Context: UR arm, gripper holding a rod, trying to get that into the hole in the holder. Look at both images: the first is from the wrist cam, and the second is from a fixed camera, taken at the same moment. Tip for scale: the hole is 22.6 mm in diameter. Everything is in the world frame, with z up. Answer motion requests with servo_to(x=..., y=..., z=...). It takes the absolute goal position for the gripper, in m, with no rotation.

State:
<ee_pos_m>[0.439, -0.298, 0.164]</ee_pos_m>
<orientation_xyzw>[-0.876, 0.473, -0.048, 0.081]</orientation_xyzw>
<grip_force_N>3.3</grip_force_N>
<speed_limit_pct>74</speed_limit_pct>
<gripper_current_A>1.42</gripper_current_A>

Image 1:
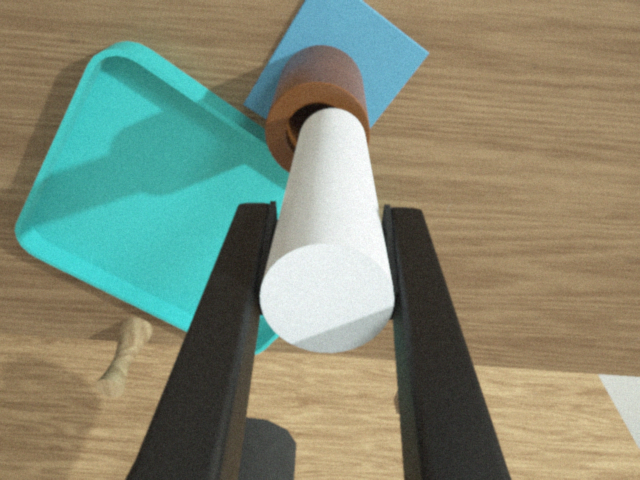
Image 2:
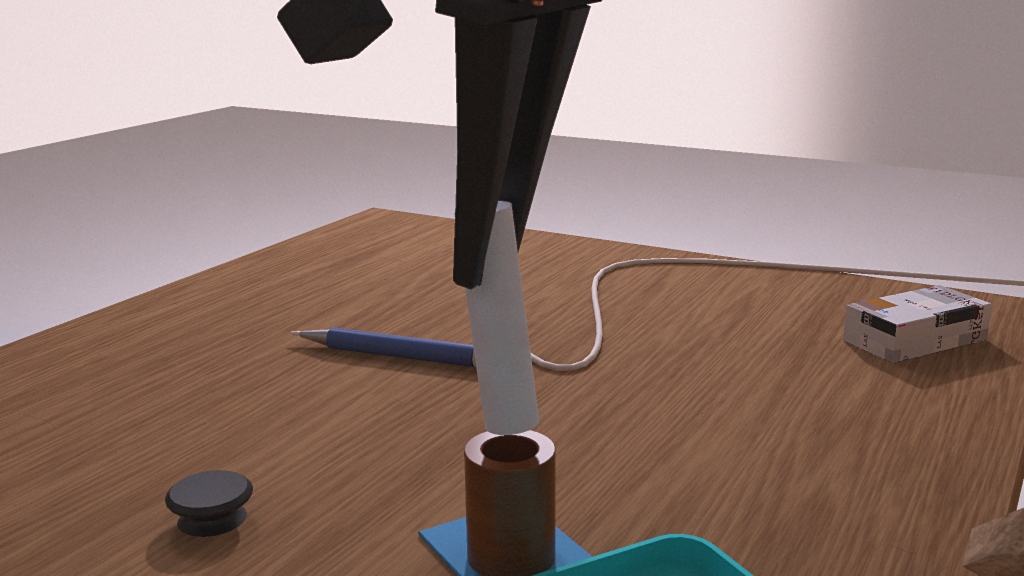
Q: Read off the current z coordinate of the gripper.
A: 0.164
